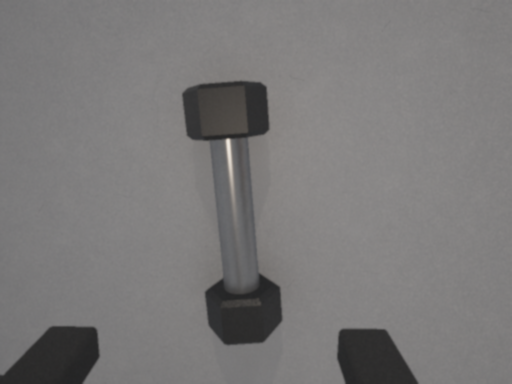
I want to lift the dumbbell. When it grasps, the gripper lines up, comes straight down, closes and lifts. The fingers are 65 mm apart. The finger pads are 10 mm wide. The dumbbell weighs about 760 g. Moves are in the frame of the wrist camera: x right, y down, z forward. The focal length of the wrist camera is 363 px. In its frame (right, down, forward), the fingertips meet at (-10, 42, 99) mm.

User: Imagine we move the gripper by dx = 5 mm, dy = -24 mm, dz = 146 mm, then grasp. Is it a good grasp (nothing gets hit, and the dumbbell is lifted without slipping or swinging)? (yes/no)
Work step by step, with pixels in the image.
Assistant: Open fingertips: (199, 217) and (295, 218)
Their height above the table: 15 mm
Way in: clear.
The fingers overlap it by 20 mm from their tips.
Width at the pads: 24 mm
Once gripped, the pads press on it about 5° from head-on.
Weight: about 760 g
Center of mass: (235, 214), 4 mm horizontally from the middle of where it's gripped
The pads can hold that.
Answer: yes

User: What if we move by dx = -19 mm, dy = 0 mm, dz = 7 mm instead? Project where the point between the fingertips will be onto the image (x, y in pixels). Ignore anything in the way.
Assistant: (153, 335)

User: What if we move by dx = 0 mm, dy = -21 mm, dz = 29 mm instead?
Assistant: (226, 250)
